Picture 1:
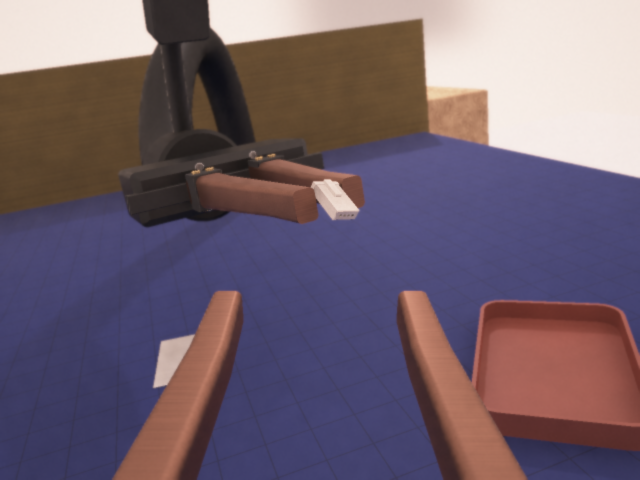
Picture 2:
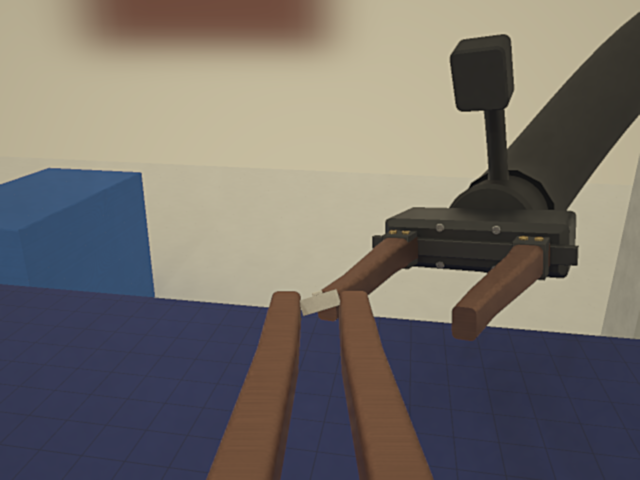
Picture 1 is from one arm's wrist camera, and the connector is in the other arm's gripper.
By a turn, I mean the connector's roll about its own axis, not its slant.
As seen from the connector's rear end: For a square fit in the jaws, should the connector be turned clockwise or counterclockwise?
Clockwise
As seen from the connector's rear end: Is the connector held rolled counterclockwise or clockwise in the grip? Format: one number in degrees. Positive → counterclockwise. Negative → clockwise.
16.8
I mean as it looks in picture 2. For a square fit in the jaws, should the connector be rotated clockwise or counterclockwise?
Clockwise
